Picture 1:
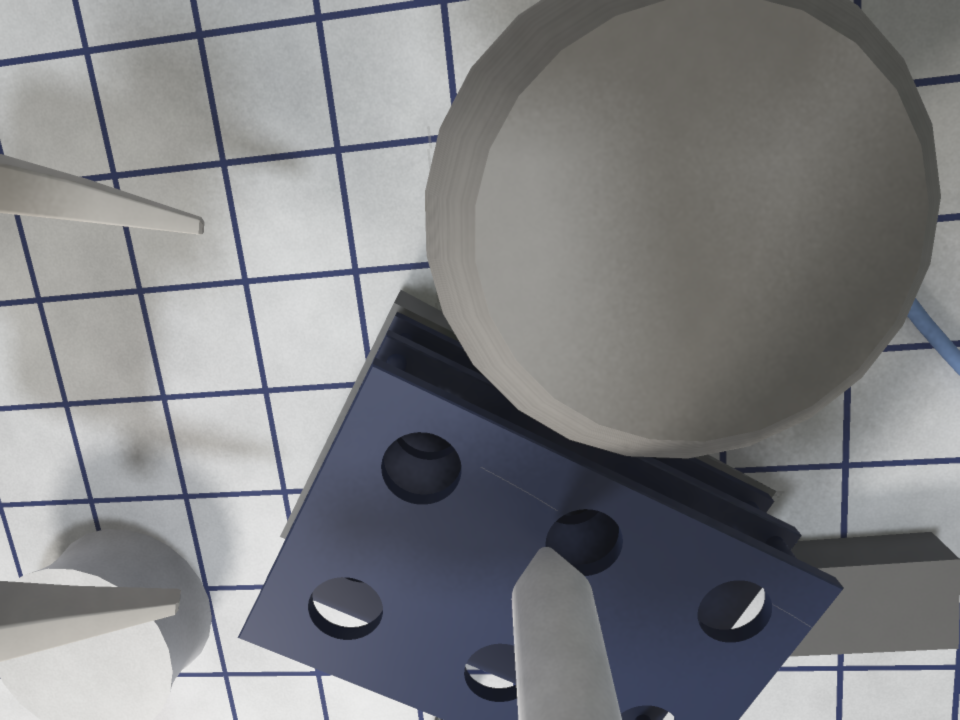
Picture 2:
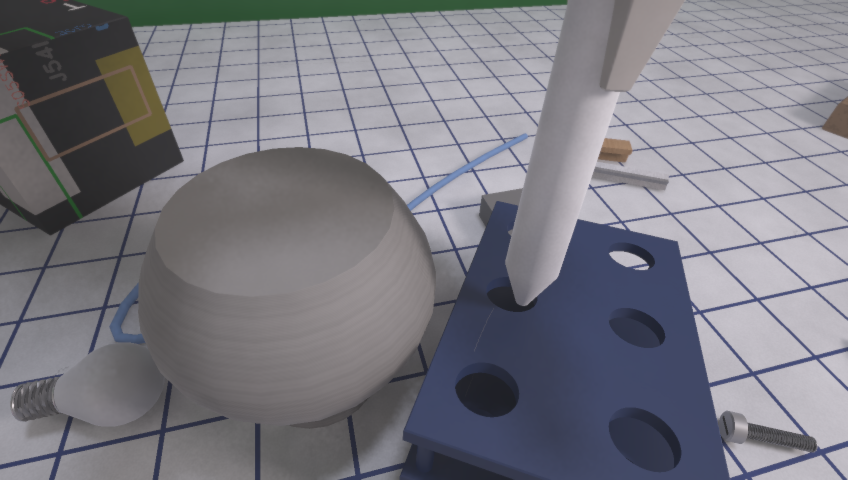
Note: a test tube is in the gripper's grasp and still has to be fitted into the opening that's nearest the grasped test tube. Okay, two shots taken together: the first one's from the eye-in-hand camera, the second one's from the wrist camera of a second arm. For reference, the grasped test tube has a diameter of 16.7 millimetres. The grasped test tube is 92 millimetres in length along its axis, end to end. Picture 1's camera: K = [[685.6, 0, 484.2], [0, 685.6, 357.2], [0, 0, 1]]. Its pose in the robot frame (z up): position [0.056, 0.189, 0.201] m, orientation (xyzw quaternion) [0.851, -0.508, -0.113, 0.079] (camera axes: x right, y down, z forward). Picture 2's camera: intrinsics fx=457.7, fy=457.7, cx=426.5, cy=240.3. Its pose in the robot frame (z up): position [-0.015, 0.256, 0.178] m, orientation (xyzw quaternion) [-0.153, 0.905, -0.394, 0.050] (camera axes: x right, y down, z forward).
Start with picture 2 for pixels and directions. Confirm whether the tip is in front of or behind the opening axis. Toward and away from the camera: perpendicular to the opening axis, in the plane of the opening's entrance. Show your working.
Picture 2: tip at (521, 301), opening at (511, 293)
Picture 1: tip at (546, 554), opening at (584, 543)
Let g be the gap along the axis, d the offset away from picture 2's camera, and s the offset to the right in picture 2
s ≈ 3.9 mm
In picture 2 it looks -1.6 mm out along the axis: 0.76 g + 0.65 d - 0.01 s = -1.6
In picture 1 it looks -9.0 mm across the axis (right is positive): 0.74 d - 0.68 s = -9.0
Solving: g = 5.3 mm, d = -8.6 mm
So: in front
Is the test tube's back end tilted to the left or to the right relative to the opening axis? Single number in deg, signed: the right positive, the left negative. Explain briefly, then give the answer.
Tip at (521, 301)
50 mm back along its center line: (561, 165)
If it were straight, that would be at (558, 164)
The difference has a component of 2.8 px to the right
At about 3.86 px/mm, that's 2.8 / 3.86 = 0.7 mm
Its back end leans asin(0.7 / 50) = 1° that way, so its tip points to the left
So: 1
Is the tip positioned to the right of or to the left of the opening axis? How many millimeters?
right, 3.9 mm
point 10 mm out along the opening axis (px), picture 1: (590, 568)
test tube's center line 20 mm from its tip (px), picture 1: (554, 614)
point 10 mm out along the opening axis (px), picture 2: (517, 272)
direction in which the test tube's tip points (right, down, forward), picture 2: [-0.09, 0.80, 0.59]
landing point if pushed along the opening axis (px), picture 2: (518, 312)
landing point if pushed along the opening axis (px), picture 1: (543, 541)
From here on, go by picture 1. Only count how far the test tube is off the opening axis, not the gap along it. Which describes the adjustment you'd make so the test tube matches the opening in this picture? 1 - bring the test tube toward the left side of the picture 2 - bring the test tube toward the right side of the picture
2
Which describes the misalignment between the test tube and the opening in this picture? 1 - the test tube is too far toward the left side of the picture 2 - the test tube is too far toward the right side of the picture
1
